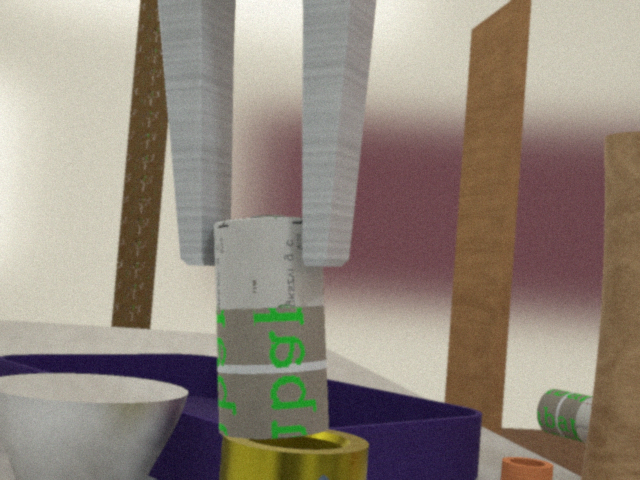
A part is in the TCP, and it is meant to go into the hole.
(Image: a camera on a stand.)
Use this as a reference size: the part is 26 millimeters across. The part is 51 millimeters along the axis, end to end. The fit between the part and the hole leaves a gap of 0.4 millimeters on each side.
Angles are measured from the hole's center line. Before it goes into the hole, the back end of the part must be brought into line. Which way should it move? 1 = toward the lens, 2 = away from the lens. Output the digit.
1
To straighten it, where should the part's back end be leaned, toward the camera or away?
It should be leaned toward the camera.
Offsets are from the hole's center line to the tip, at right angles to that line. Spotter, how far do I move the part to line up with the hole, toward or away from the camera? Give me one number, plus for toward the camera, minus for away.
-36.7 mm
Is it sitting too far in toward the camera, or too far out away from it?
Too far in toward the camera
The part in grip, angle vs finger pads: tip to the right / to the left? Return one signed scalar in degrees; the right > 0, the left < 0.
3
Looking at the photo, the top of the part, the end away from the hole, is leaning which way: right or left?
left
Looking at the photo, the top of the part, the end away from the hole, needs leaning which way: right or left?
right
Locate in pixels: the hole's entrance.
[296, 438]
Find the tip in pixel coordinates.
[274, 431]
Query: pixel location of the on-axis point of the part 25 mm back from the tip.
[271, 325]
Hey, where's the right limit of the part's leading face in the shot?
[328, 428]
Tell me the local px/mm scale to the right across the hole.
3.6
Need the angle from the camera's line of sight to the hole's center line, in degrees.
79
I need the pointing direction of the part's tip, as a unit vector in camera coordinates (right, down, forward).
[0.03, 1.00, -0.07]
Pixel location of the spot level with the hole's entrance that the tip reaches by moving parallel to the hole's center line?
[271, 465]
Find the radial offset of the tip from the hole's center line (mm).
37.1
